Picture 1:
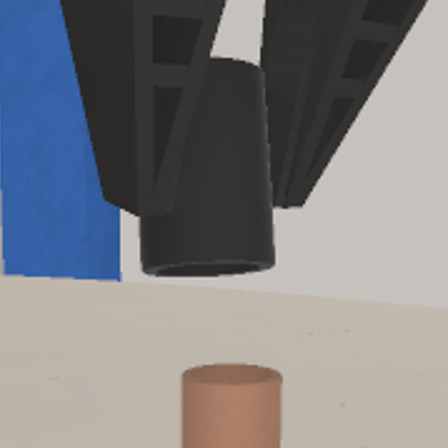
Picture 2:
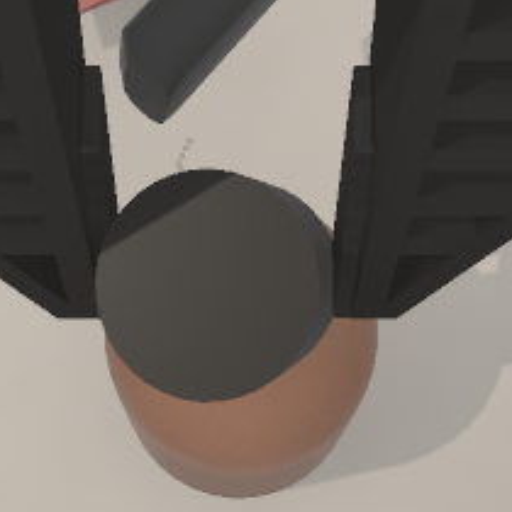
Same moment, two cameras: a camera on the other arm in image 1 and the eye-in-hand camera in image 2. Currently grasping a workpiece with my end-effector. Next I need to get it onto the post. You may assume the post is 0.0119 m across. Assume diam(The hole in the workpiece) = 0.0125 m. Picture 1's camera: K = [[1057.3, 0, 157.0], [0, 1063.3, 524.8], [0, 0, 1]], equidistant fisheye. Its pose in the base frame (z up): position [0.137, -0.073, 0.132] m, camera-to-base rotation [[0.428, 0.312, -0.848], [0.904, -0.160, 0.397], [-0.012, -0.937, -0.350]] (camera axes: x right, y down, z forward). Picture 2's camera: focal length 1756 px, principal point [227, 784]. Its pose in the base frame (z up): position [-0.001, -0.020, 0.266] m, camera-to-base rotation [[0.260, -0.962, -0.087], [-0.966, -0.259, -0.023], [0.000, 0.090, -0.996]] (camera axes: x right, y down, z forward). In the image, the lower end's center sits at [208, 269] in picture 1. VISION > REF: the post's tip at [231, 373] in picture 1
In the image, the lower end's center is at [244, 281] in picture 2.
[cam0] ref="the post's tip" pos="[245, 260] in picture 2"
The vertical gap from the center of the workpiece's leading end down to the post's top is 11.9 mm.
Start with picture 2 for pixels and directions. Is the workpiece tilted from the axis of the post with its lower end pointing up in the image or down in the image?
up

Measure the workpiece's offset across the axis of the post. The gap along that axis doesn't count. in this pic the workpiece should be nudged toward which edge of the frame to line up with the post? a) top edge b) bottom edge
a

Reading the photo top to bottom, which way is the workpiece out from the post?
Toward the bottom

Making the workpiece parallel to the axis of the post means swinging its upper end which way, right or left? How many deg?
right, 7 deg
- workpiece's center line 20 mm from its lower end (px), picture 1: [199, 106]
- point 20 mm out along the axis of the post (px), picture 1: [232, 202]
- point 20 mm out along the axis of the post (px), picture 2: [247, 207]
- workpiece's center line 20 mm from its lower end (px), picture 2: [213, 286]
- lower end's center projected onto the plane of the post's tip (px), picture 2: [243, 307]
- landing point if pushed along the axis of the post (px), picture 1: [208, 368]

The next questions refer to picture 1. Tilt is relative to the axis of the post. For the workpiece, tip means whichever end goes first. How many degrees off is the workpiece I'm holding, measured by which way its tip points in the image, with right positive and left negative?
3°
